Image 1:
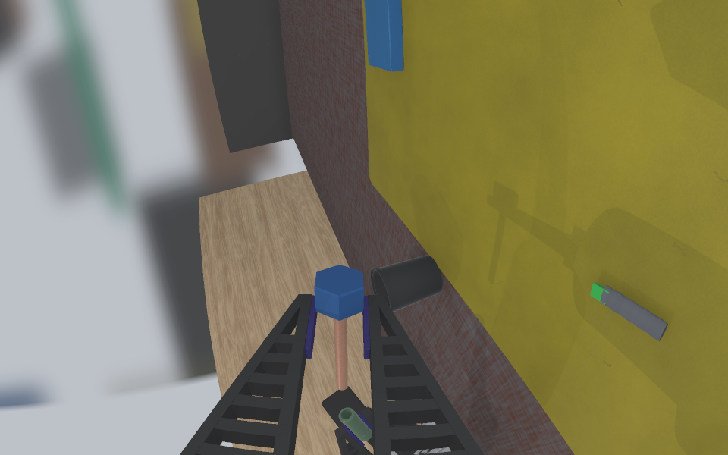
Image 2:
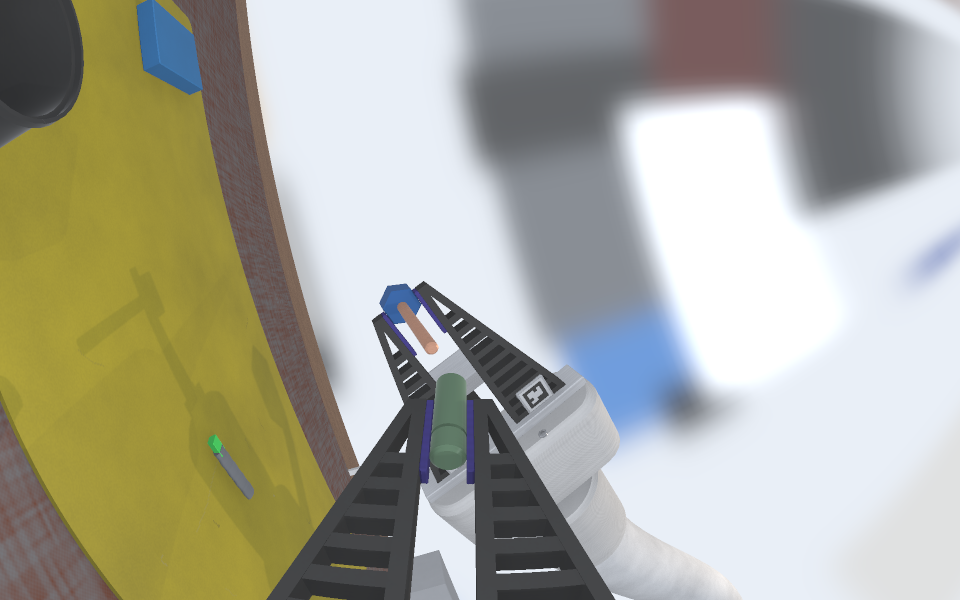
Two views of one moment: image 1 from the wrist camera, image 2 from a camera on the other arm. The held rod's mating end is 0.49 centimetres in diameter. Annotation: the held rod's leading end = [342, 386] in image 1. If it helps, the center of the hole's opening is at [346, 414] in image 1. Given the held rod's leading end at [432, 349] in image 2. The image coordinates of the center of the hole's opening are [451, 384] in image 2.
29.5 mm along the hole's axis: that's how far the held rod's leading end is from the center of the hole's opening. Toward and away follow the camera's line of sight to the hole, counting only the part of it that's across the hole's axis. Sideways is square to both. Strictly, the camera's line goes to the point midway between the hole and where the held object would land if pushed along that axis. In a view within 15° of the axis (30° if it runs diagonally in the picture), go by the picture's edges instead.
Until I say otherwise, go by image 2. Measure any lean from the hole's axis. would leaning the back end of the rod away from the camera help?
no
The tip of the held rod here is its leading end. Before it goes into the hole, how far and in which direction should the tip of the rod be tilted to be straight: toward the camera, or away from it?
11° away from the camera
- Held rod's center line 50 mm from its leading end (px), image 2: [401, 305]
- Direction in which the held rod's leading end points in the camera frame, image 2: [0.35, 0.29, -0.89]
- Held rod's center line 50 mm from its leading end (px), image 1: [339, 300]
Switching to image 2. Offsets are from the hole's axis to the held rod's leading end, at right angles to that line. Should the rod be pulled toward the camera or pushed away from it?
pulled
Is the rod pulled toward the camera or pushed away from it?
pushed
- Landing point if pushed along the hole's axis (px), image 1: [365, 414]
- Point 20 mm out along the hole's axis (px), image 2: [453, 346]
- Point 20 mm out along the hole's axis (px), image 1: [329, 396]
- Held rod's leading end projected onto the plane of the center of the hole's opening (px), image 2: [425, 403]
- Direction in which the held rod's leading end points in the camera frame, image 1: [-0.01, 0.88, 0.47]
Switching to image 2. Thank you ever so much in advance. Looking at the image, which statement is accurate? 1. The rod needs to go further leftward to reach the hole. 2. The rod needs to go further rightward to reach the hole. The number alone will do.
2
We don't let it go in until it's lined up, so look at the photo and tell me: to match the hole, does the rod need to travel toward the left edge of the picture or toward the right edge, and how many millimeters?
Toward the right edge, 6.9 mm
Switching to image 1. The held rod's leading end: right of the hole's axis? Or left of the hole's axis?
Right
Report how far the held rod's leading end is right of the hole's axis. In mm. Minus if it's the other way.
7.2
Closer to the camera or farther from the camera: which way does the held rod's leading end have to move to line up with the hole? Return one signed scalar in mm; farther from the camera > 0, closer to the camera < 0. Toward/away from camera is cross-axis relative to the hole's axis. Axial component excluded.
7.5
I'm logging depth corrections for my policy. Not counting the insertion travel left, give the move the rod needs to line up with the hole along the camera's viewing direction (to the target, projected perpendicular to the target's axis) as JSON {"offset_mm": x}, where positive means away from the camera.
{"offset_mm": 7.5}
